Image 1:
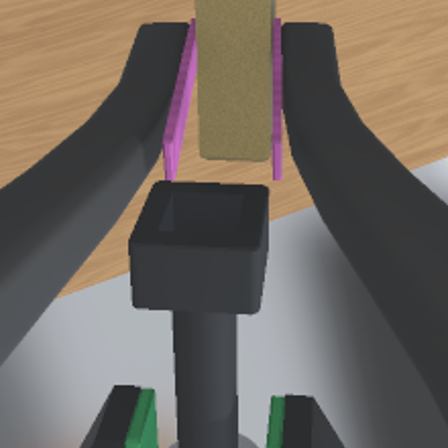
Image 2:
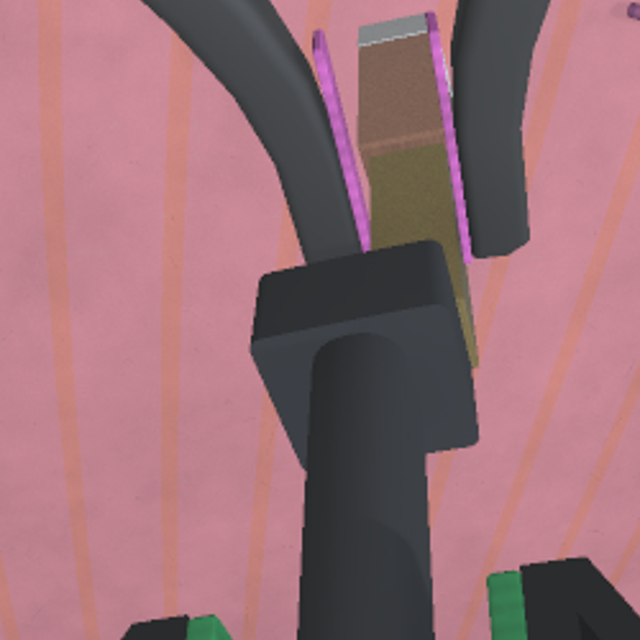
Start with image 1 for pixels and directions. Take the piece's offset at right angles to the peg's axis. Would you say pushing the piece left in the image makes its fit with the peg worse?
Yes

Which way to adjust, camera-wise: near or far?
Far.

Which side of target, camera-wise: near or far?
Near.

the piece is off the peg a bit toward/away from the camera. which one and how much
toward, 8 mm
